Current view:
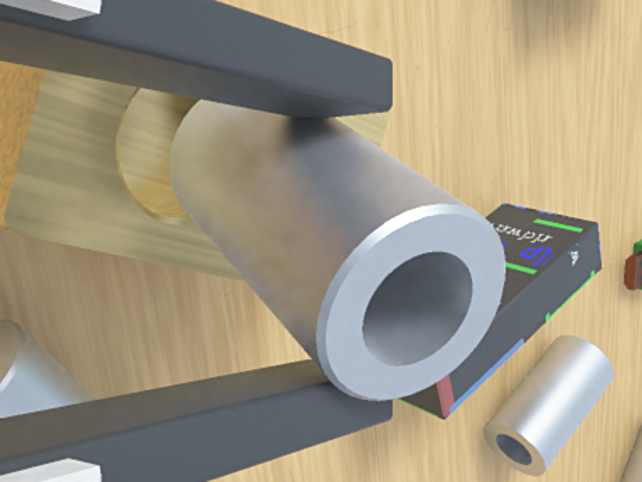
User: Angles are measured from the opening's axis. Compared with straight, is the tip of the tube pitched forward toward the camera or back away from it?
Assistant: The tip is pitched back away from the camera.
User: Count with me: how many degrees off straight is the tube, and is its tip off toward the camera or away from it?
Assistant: 11 degrees, away from the camera.
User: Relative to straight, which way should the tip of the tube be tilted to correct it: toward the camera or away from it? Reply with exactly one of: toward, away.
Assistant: toward
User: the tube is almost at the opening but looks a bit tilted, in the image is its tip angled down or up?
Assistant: its tip is angled up.
